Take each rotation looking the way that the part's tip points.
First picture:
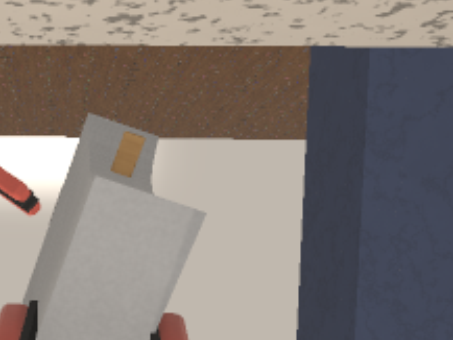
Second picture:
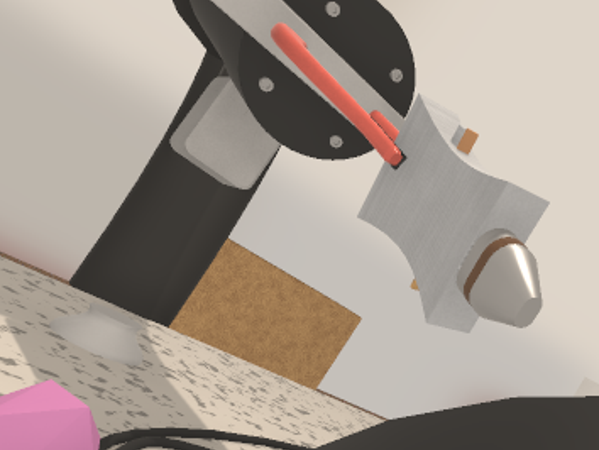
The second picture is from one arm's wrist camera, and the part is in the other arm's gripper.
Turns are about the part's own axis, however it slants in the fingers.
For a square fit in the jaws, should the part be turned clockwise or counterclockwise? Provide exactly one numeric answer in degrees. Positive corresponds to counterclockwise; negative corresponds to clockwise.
+17
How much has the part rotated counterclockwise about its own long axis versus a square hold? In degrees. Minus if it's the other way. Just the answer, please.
-17
